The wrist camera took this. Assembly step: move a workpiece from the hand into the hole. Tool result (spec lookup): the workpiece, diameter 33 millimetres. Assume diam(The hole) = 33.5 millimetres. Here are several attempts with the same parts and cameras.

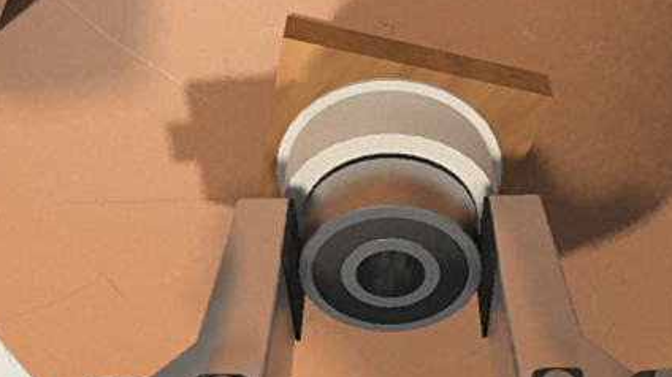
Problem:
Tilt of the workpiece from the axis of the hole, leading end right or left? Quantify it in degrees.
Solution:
0.0 degrees
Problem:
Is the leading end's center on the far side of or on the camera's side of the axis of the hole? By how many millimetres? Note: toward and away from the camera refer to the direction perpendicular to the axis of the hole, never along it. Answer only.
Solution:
0.0 mm
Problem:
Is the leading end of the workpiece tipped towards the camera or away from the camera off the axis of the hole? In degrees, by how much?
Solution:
0.0 degrees
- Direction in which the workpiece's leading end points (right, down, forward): [-0.03, -0.72, 0.70]

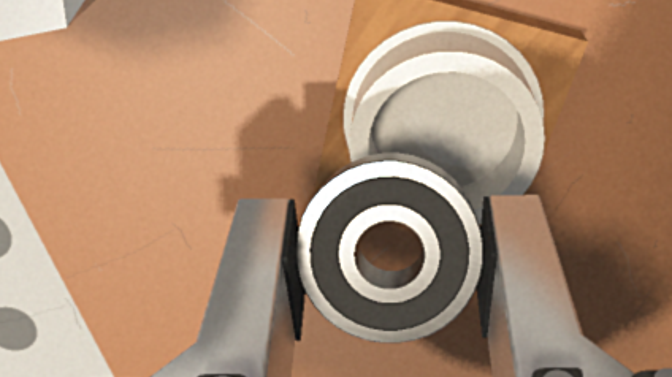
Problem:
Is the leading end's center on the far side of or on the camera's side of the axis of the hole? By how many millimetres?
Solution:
Far side, 6.8 mm
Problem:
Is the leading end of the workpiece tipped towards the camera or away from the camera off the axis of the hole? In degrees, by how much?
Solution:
Away, 19.4 degrees
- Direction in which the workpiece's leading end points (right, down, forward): [0.00, -0.24, 0.97]

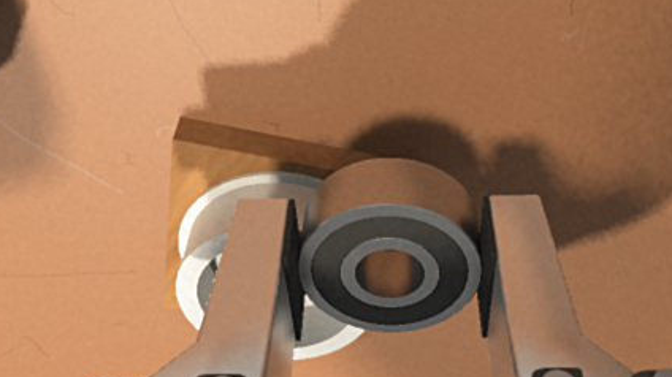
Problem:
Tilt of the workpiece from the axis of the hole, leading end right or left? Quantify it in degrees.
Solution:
Right, 1.6 degrees
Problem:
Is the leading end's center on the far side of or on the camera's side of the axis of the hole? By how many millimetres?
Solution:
Camera's side, 24.2 mm
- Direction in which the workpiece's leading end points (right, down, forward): [0.00, -0.71, 0.71]

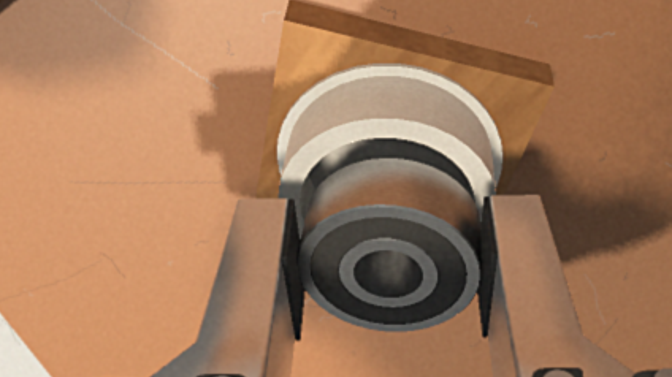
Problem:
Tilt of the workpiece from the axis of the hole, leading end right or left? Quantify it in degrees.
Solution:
Right, 2.8 degrees
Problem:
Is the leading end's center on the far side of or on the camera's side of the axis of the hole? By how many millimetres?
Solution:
Far side, 1.8 mm
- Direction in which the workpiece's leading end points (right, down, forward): [0.06, -0.71, 0.70]

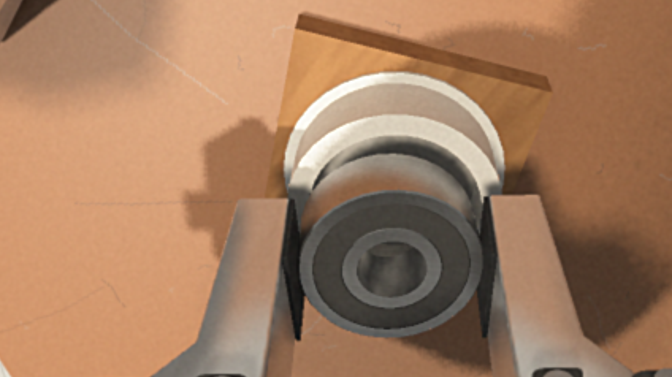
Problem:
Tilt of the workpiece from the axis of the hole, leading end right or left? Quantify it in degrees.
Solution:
Left, 3.2 degrees
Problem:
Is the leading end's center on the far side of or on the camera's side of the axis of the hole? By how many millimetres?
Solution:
Far side, 1.5 mm
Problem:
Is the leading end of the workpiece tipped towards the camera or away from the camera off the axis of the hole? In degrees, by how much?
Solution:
Away, 0.2 degrees
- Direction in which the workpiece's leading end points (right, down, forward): [-0.08, -0.60, 0.80]

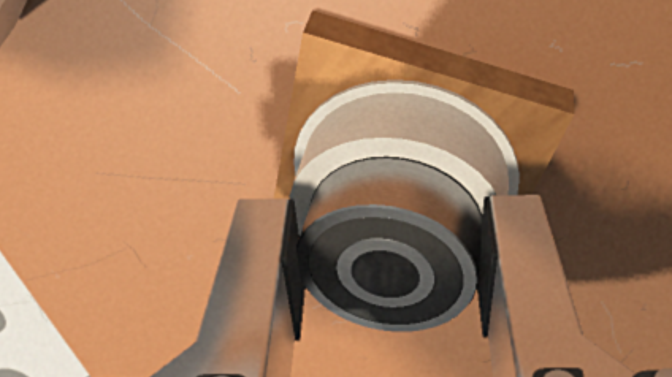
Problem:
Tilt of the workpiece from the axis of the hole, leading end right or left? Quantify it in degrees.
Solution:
Right, 1.0 degrees
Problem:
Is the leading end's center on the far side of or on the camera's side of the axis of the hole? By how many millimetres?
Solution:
0.0 mm
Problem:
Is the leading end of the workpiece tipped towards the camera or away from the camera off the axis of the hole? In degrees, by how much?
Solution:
Away, 0.5 degrees
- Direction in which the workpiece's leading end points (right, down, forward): [0.14, -0.71, 0.69]

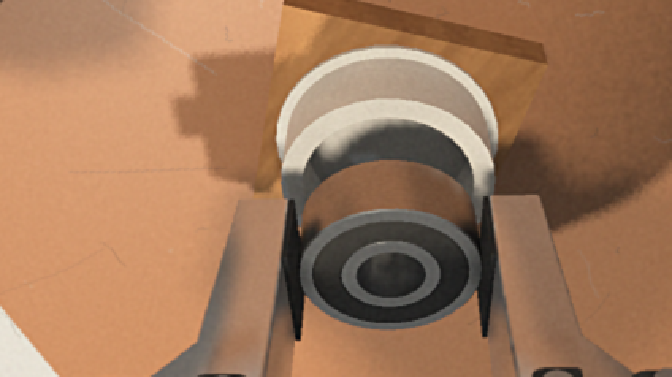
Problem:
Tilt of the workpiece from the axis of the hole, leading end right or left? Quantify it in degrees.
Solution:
Left, 0.8 degrees
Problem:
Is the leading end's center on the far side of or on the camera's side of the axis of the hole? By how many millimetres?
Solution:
Far side, 2.3 mm
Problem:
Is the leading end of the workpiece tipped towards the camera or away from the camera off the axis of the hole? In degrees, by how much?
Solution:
Towards, 1.6 degrees
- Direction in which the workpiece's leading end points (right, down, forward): [-0.05, -0.74, 0.67]

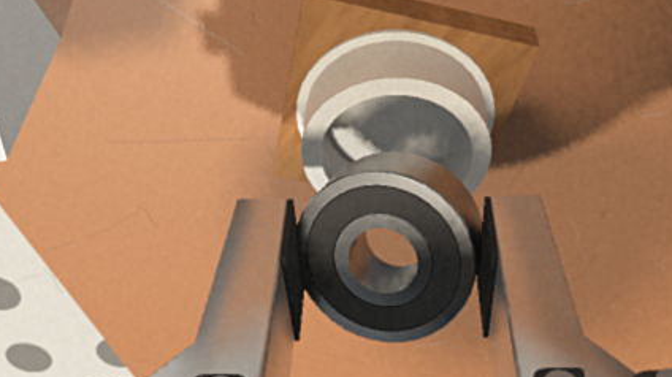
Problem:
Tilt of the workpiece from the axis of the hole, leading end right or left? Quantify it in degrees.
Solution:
Right, 13.1 degrees
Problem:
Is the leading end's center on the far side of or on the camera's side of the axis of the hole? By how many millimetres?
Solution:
Camera's side, 4.3 mm
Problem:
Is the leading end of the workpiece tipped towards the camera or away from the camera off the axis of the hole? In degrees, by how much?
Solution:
Away, 25.6 degrees
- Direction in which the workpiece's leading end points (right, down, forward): [0.20, -0.38, 0.90]
